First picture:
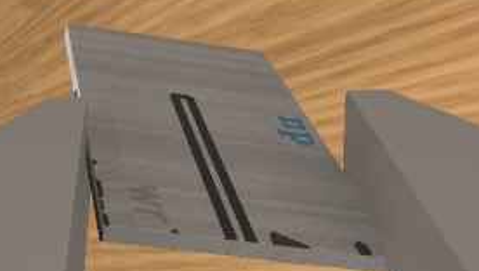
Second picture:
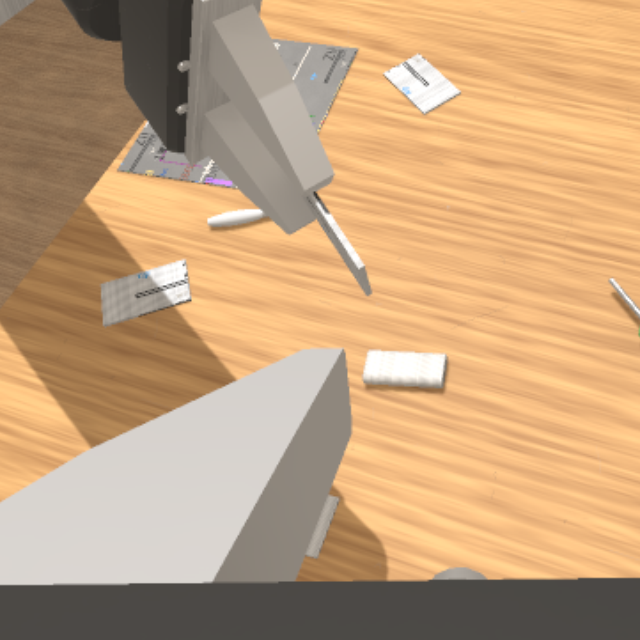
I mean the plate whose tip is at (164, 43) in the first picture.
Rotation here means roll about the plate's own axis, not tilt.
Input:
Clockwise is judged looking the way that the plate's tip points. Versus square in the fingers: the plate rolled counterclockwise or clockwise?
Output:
Clockwise
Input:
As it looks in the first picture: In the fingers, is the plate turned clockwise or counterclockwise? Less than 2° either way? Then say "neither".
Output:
Clockwise
